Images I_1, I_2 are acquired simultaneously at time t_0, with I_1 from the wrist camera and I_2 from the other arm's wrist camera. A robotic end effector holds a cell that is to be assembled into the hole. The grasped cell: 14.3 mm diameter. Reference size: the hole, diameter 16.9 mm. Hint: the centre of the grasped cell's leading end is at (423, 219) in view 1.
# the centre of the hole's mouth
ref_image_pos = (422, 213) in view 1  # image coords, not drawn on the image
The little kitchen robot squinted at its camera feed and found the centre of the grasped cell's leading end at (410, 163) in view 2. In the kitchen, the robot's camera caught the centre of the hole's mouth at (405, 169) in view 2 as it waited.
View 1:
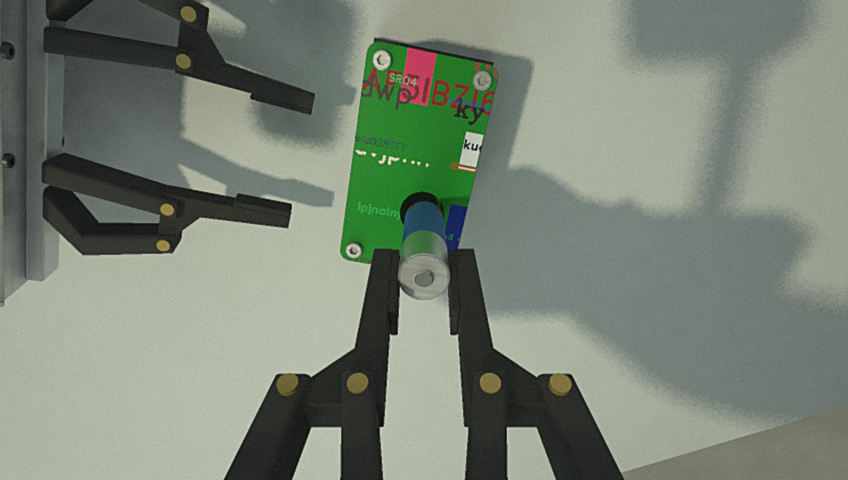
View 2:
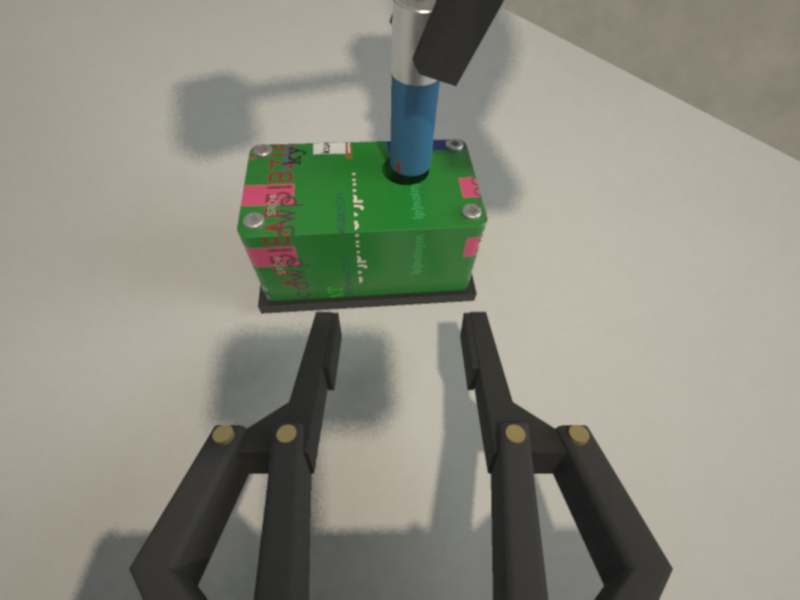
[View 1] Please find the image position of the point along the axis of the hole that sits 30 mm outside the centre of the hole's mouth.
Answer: (421, 242)

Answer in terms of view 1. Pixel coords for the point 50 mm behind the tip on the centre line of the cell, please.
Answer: (423, 277)

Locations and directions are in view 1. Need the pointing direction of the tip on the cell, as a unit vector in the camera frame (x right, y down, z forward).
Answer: [0.00, -0.36, 0.93]

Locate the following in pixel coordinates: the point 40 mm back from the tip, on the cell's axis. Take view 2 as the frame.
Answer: (418, 40)

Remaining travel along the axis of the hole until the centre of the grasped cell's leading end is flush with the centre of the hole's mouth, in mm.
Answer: 1.7 mm

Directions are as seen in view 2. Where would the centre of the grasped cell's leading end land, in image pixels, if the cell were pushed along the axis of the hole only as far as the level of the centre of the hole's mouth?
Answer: (409, 167)

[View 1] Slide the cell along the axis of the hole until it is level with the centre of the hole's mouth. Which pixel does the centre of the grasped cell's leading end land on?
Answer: (423, 218)

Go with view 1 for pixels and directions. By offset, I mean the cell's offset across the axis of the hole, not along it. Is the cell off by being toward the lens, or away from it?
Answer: Away from the lens, 1.8 mm.

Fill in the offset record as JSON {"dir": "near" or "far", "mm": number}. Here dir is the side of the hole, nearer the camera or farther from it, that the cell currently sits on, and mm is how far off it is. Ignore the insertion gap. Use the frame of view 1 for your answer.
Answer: {"dir": "far", "mm": 1.8}

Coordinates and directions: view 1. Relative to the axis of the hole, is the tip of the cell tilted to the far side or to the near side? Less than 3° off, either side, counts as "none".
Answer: none
